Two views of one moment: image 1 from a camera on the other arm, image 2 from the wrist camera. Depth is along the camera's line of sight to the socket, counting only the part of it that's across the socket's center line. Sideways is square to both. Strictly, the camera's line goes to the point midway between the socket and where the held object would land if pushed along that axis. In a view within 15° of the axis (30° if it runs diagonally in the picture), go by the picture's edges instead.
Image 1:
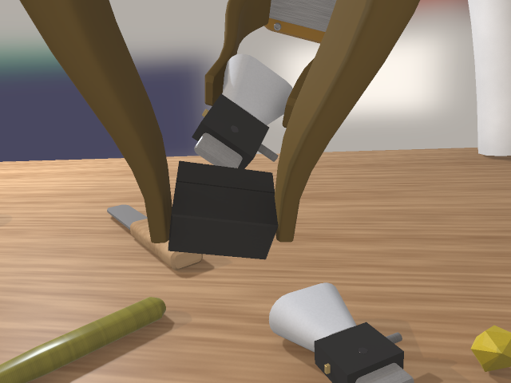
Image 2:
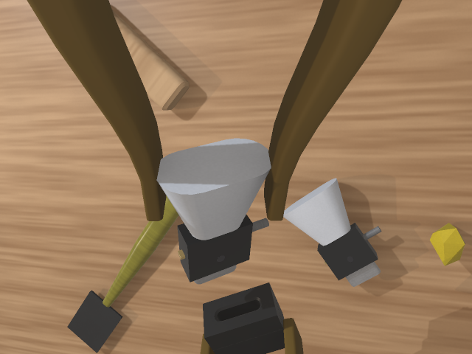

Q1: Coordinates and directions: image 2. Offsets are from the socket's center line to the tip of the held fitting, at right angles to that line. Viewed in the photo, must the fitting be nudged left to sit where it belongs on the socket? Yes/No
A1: No
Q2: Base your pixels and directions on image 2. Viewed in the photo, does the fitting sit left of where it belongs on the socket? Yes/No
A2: Yes
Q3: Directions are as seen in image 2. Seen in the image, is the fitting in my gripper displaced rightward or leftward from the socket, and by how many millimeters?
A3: Leftward, 1.2 mm
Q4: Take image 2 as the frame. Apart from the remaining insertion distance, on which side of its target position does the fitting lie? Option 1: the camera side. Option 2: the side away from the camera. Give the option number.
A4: 2
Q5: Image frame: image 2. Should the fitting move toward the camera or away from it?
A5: toward
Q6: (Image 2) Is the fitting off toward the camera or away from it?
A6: away
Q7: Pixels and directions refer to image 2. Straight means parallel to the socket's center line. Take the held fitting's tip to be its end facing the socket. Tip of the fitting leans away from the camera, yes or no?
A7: Yes
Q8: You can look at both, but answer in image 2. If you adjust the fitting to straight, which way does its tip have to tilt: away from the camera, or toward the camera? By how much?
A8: Toward the camera, 13.3 degrees
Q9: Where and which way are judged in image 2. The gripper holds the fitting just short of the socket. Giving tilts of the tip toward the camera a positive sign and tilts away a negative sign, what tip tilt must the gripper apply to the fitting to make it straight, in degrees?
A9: +13.3°
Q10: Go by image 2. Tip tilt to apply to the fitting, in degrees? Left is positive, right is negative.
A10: -16.9°
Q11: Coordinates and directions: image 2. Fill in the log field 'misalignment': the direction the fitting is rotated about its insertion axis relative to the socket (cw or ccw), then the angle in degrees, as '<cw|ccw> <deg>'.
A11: ccw 18.7
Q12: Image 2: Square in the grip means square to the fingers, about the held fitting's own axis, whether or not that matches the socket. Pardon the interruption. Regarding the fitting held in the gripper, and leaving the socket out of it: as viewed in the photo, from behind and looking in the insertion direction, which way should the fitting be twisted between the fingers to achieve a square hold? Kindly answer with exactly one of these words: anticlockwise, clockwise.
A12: clockwise
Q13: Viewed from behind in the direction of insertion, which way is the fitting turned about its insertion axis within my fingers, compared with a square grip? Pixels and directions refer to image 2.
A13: Anticlockwise
